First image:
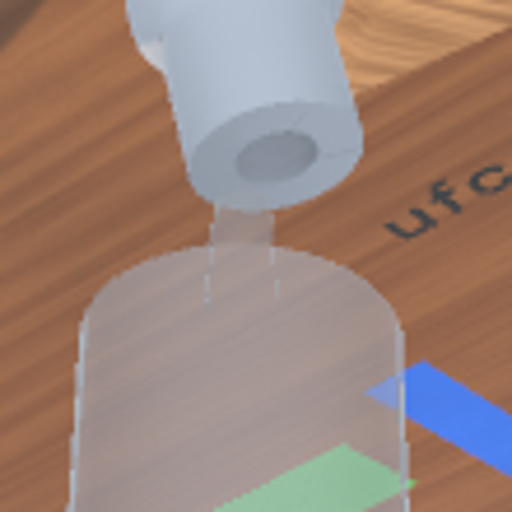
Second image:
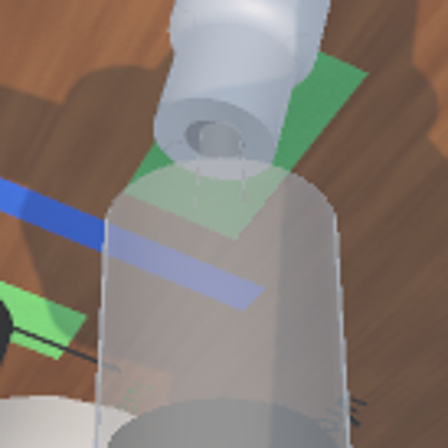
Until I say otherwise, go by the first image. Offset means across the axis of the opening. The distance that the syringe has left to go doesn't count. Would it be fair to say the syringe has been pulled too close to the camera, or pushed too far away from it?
pushed
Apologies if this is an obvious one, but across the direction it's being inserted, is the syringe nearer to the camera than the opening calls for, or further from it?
further
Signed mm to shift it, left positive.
-3.3 mm
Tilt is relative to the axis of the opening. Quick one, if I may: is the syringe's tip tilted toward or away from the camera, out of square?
Away
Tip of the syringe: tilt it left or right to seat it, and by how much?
Left by 11°
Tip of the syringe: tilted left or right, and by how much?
Right by 11°
